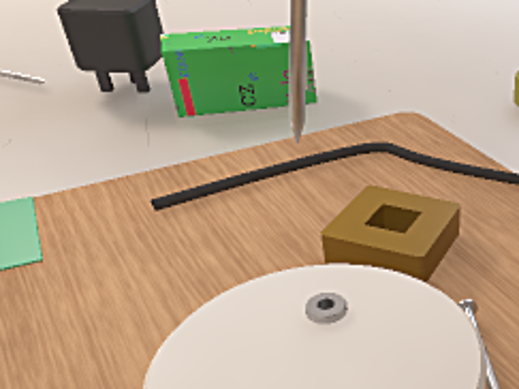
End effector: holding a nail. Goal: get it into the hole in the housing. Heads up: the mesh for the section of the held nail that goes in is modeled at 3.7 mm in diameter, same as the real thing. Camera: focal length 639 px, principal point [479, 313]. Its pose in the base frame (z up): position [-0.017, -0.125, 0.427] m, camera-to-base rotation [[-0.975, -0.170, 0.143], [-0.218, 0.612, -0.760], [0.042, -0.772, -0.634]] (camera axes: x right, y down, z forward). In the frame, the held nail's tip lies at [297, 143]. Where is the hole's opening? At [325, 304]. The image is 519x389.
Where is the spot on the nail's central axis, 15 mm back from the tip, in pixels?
[297, 77]

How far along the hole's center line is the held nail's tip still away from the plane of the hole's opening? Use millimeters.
50.9 mm

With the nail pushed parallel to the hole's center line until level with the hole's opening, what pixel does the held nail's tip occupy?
[321, 307]

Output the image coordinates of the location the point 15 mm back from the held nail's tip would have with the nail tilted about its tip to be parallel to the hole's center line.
[287, 81]

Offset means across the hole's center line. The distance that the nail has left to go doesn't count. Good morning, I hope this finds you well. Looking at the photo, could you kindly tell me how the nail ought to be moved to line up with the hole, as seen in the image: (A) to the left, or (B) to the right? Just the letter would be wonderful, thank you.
B

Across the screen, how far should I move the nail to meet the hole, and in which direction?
1.4 mm to the right

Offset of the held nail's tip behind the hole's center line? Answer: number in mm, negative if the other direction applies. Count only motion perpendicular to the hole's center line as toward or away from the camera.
-1.5

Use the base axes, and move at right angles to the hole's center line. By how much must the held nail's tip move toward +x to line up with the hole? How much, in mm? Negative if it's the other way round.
-0.5

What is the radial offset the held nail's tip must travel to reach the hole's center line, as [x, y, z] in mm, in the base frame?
[-0.5, -2.0, 0.0]

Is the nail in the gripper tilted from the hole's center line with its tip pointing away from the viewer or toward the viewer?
Toward

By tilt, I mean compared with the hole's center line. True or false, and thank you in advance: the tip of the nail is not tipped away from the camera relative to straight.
True

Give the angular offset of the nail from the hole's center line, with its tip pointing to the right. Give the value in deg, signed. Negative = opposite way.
-9

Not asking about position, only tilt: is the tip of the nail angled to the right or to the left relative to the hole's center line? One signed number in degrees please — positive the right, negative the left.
-9

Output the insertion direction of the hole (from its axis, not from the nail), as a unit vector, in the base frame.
[0.00, 0.00, -1.00]
